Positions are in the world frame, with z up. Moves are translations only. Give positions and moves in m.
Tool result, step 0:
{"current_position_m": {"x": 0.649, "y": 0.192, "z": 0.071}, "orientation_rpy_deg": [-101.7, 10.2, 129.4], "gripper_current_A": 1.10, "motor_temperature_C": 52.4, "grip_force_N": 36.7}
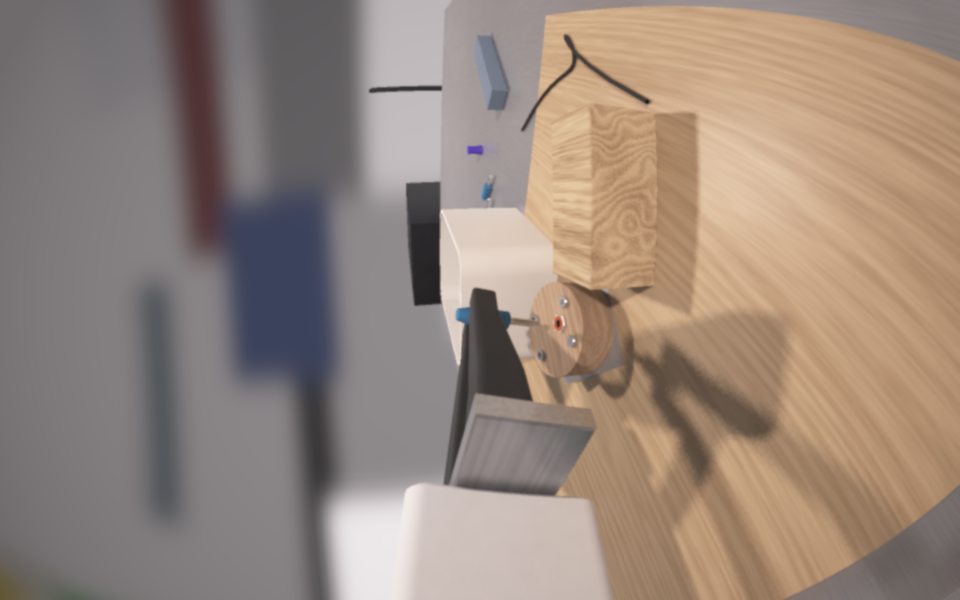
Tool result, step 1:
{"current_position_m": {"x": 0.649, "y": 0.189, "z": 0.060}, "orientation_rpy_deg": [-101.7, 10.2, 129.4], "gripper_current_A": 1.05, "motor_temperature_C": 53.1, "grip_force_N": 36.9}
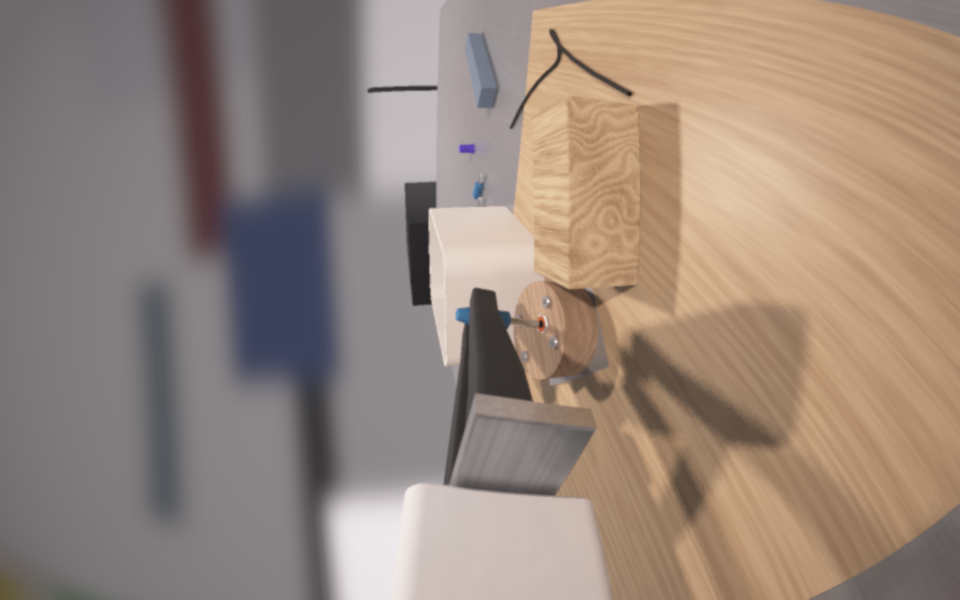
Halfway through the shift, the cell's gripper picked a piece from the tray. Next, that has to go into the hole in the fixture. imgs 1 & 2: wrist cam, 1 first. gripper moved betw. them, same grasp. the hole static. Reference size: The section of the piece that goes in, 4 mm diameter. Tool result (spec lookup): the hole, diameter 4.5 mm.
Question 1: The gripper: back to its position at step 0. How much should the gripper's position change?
{"x": 0.000, "y": 0.003, "z": 0.011}
